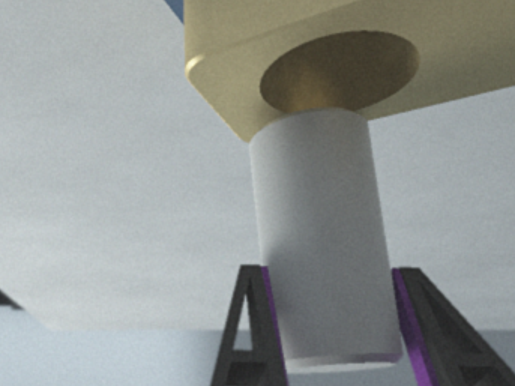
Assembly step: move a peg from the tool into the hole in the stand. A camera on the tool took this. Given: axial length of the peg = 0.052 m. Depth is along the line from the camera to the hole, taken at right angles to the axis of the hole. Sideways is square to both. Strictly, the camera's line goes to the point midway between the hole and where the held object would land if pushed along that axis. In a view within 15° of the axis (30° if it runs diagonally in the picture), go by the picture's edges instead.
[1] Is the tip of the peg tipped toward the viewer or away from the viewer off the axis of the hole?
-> toward

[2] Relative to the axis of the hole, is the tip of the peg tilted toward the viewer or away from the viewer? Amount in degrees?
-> toward, 2°

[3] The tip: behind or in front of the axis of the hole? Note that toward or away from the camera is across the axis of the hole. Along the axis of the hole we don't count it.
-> behind

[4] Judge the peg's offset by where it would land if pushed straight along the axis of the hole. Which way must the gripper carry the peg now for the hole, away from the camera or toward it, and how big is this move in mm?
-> Toward the camera, 16.0 mm.

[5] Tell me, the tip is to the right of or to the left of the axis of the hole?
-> left
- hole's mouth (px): (336,78)
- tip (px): (306,131)
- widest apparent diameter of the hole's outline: 163 px
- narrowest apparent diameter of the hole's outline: 80 px
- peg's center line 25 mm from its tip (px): (320,239)
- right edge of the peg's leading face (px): (359,121)
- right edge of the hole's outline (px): (419,63)
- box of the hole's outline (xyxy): [259, 30, 420, 116]
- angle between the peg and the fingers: 25°
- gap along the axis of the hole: 2.3 mm
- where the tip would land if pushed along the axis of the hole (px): (305,122)
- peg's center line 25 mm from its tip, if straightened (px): (313,239)
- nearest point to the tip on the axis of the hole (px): (337,89)
